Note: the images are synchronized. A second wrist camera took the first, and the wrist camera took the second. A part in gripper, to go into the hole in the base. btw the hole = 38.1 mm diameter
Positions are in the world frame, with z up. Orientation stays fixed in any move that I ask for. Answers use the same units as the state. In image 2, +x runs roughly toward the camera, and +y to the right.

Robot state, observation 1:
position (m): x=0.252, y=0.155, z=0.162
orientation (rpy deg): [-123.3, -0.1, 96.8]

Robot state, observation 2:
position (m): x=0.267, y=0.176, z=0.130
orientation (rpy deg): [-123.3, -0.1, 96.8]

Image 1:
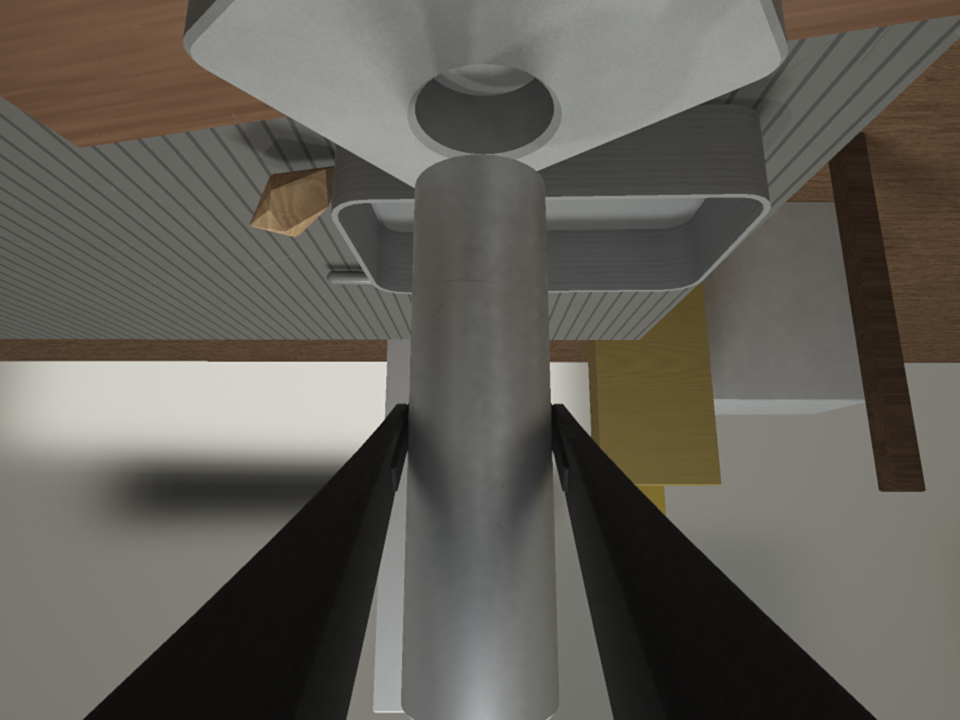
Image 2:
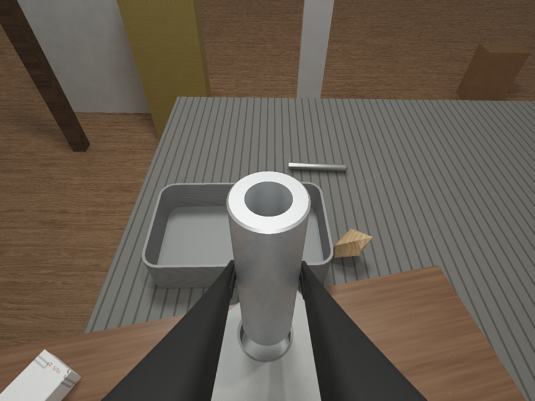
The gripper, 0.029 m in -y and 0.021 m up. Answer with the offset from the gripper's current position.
x=0.000, y=-0.029, z=0.021
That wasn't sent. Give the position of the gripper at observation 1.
x=0.252, y=0.155, z=0.162
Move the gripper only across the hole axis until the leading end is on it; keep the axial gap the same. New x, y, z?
x=0.268, y=0.175, z=0.130
